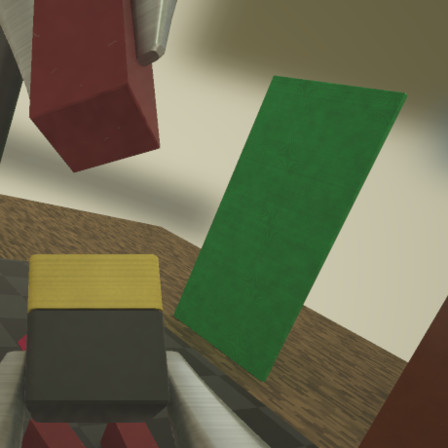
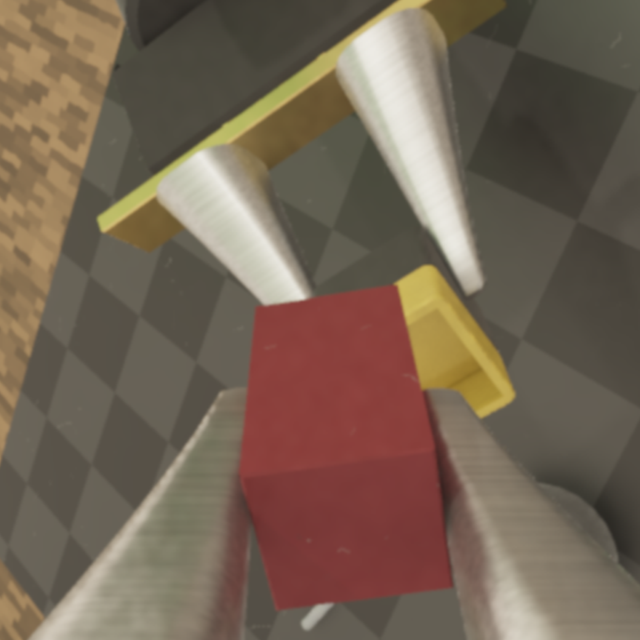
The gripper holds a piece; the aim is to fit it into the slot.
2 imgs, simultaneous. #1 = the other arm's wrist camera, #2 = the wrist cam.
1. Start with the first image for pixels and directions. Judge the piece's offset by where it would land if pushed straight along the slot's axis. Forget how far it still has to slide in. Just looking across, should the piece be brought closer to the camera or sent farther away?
farther away

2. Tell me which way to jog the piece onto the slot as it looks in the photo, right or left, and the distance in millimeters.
Left, 2.7 millimeters

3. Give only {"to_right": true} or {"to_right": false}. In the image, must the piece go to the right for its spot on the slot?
{"to_right": false}

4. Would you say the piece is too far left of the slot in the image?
No
